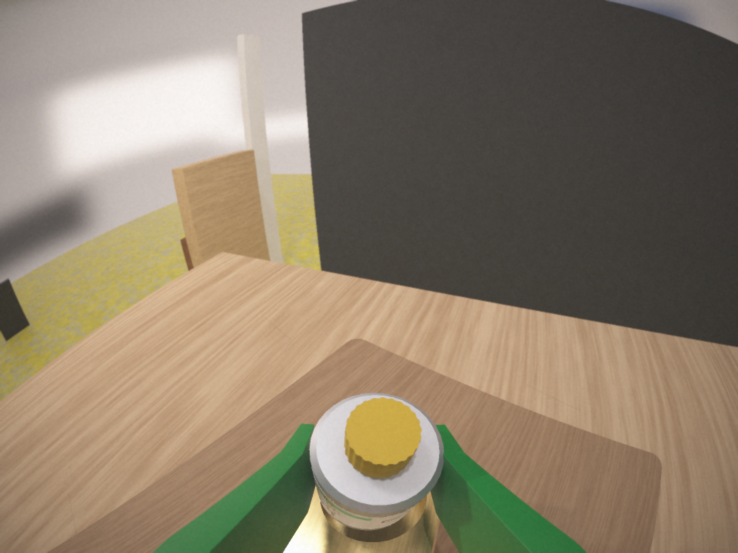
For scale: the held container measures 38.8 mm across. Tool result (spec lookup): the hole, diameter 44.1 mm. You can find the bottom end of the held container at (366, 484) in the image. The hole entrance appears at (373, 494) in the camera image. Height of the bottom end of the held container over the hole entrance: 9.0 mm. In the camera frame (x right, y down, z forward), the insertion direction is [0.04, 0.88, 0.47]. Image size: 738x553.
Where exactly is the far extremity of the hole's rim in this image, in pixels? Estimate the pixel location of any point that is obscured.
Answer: (369, 451)
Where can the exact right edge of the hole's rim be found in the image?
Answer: (426, 488)
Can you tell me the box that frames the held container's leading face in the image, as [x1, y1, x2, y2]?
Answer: [322, 445, 410, 525]
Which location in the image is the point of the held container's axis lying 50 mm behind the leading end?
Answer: (381, 437)
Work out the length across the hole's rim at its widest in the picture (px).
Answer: 107 px
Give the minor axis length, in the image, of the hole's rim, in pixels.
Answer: 90 px
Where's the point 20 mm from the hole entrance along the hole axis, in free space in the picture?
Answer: (371, 473)
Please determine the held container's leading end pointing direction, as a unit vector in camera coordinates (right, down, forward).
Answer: [-0.08, 0.77, 0.63]
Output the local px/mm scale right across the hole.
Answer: 2.4
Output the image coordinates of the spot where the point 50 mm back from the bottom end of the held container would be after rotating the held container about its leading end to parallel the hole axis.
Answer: (359, 408)
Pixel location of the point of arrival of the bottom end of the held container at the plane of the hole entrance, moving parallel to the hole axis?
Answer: (367, 493)
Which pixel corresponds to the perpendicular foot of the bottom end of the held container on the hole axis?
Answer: (372, 485)
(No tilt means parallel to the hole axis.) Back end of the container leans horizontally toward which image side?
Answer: Right
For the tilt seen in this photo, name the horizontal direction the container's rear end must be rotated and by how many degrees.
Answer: Left, 6.0°
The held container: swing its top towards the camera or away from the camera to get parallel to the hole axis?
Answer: away
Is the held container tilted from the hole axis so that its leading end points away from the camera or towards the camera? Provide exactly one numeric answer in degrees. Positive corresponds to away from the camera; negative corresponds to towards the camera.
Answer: 11.5
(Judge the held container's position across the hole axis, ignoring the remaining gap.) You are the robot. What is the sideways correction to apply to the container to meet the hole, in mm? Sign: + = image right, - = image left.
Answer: +2.2 mm
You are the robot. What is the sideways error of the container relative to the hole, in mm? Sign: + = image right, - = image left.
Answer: -2.2 mm
